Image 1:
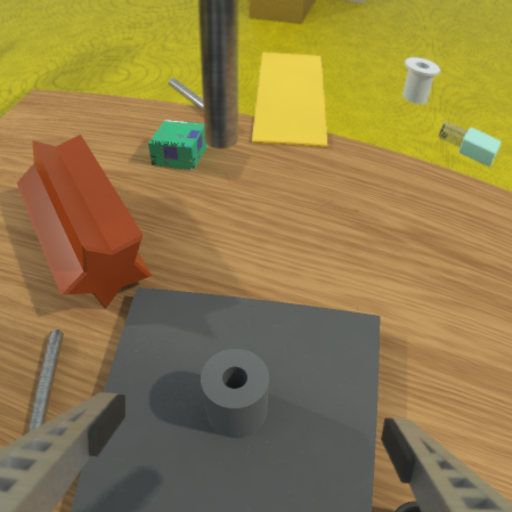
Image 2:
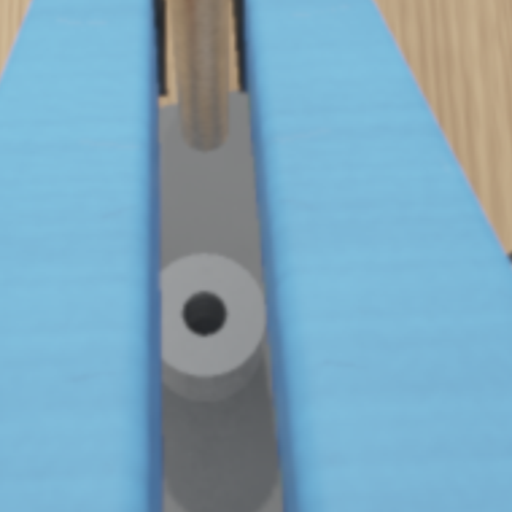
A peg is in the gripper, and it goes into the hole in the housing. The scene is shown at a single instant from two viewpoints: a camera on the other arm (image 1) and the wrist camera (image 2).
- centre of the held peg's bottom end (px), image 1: (221, 142)
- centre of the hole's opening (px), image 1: (234, 377)
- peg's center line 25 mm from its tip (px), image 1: (218, 18)
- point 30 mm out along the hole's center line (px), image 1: (231, 322)
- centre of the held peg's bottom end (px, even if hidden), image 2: (204, 130)
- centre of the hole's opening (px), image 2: (204, 313)
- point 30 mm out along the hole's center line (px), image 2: (203, 266)
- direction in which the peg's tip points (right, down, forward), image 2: [0.03, 0.49, 0.87]
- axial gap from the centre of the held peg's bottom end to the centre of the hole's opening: 88.5 mm
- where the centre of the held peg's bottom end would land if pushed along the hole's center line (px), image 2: (209, 313)
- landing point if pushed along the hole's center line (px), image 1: (234, 379)

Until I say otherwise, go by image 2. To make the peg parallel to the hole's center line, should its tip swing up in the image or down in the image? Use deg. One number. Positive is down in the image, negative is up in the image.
-0.6
